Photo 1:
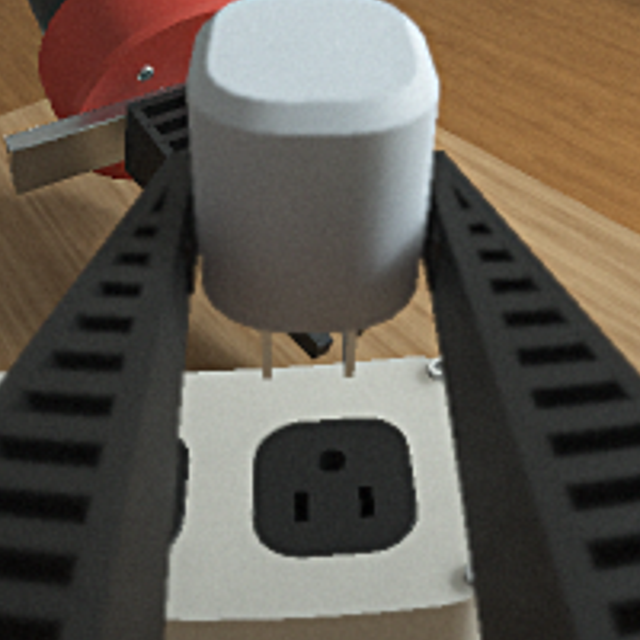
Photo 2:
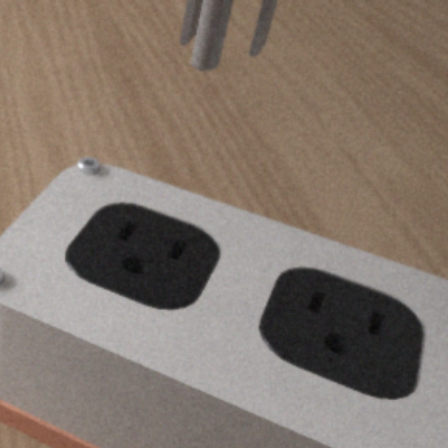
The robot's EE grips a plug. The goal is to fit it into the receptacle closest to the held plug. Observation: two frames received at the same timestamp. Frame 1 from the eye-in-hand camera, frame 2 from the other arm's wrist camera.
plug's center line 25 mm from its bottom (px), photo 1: (308, 225)

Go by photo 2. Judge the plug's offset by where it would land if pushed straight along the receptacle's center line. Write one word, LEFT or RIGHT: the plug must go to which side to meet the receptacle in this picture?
LEFT
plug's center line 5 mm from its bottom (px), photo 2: (220, 24)
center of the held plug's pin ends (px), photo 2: (213, 55)

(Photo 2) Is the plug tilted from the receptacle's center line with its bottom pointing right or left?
right

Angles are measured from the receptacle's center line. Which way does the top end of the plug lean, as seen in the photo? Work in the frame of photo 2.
Left
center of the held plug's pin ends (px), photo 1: (307, 342)
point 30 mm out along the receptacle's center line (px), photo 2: (180, 130)
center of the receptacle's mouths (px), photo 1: (332, 483)
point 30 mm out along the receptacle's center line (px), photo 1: (322, 389)
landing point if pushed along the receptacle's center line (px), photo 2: (153, 250)
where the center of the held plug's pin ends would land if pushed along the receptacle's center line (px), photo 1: (325, 490)
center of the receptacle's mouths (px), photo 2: (144, 251)
